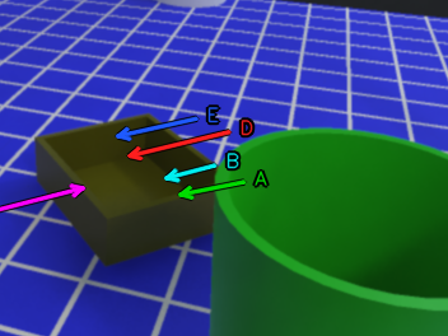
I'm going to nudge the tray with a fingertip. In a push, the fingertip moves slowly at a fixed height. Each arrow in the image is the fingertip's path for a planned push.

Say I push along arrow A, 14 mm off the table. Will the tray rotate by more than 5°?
Yes
